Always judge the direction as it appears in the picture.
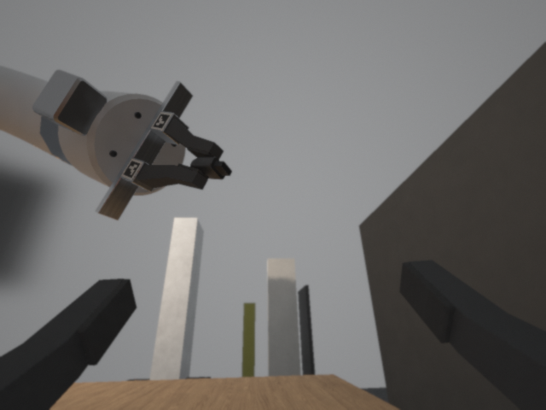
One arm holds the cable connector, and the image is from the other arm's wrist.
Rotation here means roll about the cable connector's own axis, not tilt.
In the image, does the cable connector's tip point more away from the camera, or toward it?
toward
